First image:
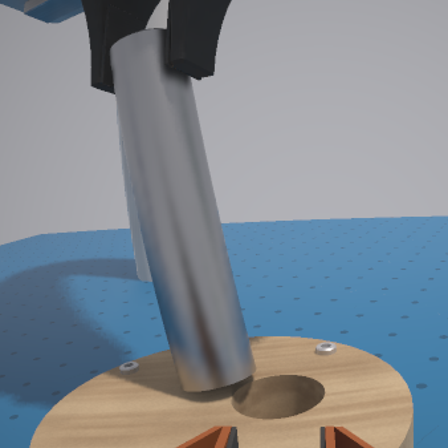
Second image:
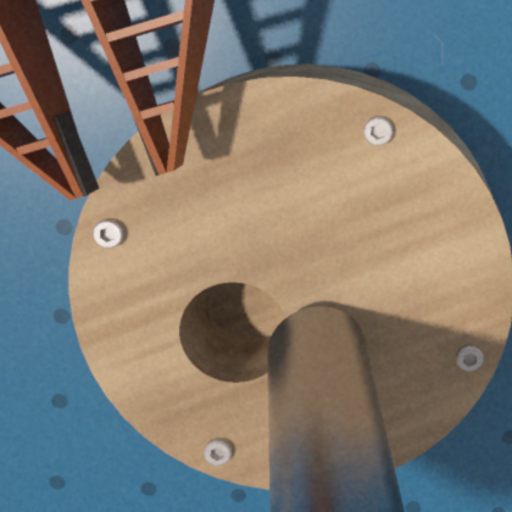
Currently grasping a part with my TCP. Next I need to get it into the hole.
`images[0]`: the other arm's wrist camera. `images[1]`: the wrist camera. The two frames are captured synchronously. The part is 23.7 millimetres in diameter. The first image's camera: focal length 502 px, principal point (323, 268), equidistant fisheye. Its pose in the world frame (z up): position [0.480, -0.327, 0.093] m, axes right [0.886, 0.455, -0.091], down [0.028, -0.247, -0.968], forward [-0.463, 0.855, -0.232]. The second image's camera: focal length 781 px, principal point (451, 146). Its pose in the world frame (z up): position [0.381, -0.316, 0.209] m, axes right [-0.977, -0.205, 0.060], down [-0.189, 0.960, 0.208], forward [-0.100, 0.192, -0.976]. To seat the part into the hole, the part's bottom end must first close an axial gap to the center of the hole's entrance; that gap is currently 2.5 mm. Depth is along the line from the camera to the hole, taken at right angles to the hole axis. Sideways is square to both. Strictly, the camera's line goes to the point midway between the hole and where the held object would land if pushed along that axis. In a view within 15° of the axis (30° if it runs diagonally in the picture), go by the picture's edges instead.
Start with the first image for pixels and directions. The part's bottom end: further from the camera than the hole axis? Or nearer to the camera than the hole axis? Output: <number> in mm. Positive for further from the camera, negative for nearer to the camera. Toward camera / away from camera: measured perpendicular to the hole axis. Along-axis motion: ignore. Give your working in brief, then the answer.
The first image: tip at (218, 377), hole at (278, 395)
The second image: tip at (316, 349), hole at (234, 333)
Let g be the gap along the axis, d the offset away from the first image's camera, and s the offset to the right in the first image
s ≈ -16.3 mm
In the first image it looks 7.5 mm out along the axis: 0.89 g + 0.46 d + 0.03 s = 7.5
In the second image it looks 19.7 mm across the axis (right is positive): 0.81 d - 0.59 s = 19.7
Solving: g = 2.5 mm, d = 12.4 mm
Answer: 12.4
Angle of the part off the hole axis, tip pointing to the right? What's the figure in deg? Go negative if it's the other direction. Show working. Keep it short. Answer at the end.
Tip at (218, 377)
50 mm back along its center line: (178, 214)
If it were straight, that would be at (192, 211)
The difference has a component of 17.2 px to the left
At about 3.47 px/mm, that's 17.2 / 3.47 = 5.0 mm
Its tail end leans asin(5.0 / 50) = 6° that way, so its tip points to the right
Answer: 6
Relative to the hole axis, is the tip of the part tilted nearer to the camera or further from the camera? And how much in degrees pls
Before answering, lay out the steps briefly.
If it were straight, the part would be seen about 66° from end-on
It's seen about 76° from end-on
Its tail end leans 76 - 66 = 10° further from the camera, so its tip points nearer to the camera
Answer: nearer, 10°
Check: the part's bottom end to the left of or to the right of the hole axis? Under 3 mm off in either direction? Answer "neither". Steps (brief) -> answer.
Tip at (218, 377), hole at (278, 395)
Gap along the axis ≈ 2.5 mm
Pushed straight in, it lands at (220, 385)
Its miss has a component of 55.6 px to the left
Scale that way ≈ 3.41 px/mm
Offset = 55.6 / 3.41 = 16.3 mm
Answer: left
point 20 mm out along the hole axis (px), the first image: (268, 329)
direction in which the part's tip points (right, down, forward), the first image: [0.22, 0.97, 0.08]
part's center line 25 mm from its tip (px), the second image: (324, 412)
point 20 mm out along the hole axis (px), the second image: (215, 373)
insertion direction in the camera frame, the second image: [-0.06, -0.21, 0.98]
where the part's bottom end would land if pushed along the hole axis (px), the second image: (317, 344)
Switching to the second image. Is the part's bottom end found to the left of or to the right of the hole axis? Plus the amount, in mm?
right, 20.3 mm
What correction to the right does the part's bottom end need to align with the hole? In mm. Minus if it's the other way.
-20.3
